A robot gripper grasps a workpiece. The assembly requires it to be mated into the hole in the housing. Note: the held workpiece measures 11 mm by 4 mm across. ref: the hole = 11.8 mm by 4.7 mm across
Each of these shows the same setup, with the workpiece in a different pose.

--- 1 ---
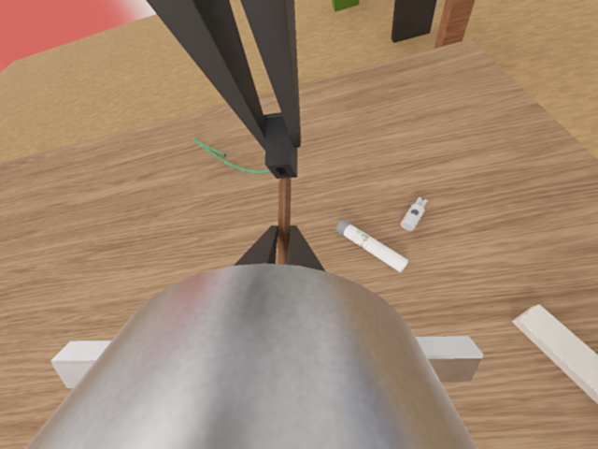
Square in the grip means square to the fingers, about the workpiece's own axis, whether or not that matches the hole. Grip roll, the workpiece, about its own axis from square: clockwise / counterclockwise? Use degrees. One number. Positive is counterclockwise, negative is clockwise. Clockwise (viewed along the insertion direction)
-21

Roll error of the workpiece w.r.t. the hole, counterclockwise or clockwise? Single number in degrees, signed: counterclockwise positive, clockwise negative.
-33

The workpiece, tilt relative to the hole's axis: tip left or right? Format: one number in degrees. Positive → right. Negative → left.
1

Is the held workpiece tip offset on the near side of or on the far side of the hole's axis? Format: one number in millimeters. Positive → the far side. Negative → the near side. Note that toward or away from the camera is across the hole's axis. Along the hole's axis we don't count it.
-1.2

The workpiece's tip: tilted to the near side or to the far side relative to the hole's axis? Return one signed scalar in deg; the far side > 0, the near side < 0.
-14
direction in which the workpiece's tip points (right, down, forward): [0.03, -1.00, -0.08]

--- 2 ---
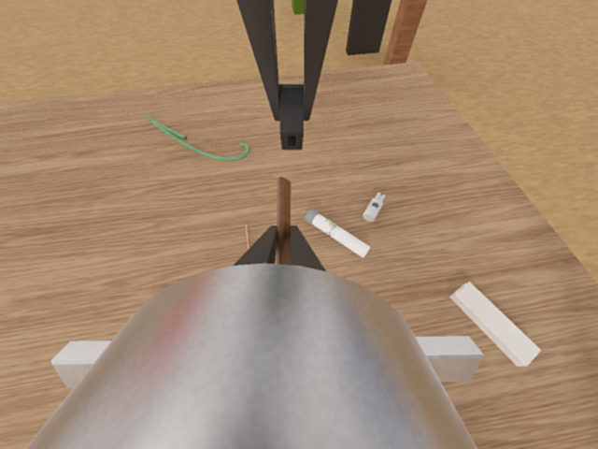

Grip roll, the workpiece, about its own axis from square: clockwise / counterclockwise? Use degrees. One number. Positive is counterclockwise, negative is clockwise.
23

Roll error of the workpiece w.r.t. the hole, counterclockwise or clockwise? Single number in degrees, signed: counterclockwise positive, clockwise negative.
23

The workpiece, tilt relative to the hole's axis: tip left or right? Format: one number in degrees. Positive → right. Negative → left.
0

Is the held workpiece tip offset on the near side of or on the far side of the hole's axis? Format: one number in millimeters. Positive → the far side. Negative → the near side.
-1.1

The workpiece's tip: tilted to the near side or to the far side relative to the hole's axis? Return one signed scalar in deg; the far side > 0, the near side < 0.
-6
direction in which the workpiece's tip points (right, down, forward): [0.01, -1.00, 0.06]

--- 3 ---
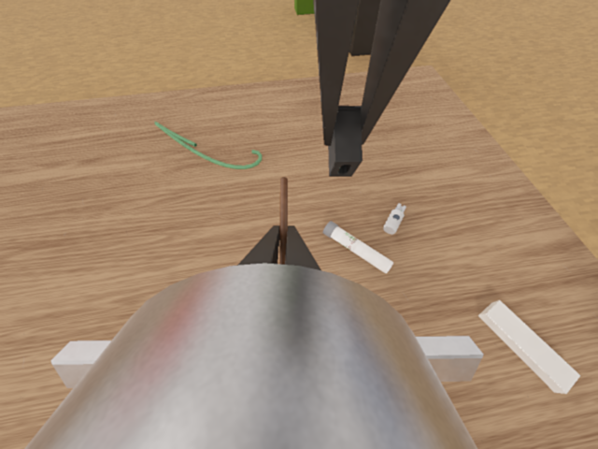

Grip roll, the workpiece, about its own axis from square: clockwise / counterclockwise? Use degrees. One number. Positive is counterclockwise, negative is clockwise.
-2

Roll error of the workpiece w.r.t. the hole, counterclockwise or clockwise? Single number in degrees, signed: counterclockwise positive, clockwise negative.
-2

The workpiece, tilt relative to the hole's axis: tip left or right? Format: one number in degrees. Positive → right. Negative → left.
0

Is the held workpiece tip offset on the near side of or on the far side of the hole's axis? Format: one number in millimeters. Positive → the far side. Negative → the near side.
11.3

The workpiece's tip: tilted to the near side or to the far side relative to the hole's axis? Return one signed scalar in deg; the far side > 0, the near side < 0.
0
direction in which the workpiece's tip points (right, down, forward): [0.00, -0.99, 0.16]

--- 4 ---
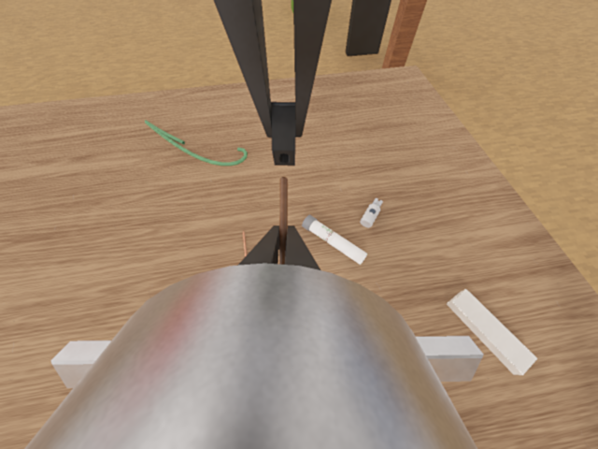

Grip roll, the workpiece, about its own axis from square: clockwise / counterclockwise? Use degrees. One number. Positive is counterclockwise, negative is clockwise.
0

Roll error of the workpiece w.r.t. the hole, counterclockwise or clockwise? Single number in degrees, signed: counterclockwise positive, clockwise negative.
0

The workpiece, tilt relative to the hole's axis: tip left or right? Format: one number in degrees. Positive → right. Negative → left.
0

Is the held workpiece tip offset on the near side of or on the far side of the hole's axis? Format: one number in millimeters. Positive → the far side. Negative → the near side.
0.0

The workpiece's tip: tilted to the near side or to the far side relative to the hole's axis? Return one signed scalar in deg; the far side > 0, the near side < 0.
0
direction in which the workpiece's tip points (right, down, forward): [0.00, -0.99, 0.16]

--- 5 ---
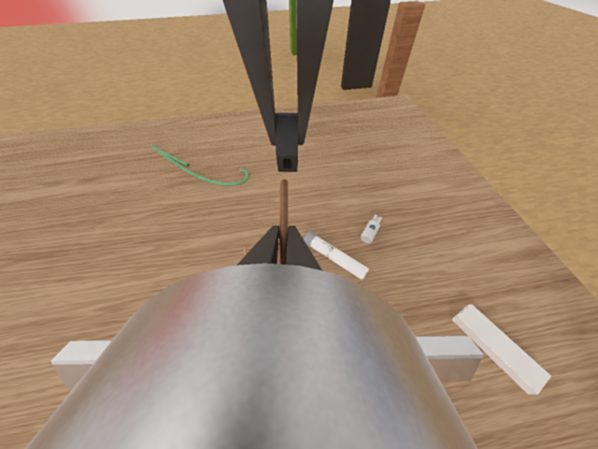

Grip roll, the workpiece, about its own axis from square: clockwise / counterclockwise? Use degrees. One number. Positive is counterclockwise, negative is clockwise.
-7

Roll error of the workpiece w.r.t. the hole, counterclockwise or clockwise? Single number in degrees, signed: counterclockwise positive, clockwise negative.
-7

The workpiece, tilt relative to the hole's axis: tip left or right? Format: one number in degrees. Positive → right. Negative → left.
0

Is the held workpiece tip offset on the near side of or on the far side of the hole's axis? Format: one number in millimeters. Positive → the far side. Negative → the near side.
-0.1

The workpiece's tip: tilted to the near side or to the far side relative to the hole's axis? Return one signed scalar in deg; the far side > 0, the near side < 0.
8
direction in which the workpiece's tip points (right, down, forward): [-0.02, -0.92, 0.40]

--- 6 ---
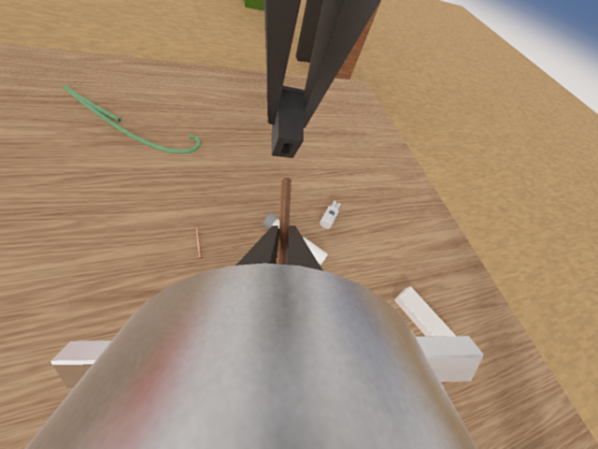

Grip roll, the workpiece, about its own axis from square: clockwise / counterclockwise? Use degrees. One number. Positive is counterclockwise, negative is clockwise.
-11

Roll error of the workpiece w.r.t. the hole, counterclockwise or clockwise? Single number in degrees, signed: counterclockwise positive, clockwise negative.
3

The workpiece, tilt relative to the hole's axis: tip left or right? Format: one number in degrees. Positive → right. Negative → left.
2

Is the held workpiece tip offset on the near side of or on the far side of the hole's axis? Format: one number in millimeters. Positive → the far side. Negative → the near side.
5.2

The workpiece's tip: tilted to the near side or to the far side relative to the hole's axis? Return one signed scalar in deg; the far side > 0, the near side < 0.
-12
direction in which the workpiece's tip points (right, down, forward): [0.05, -1.00, -0.05]
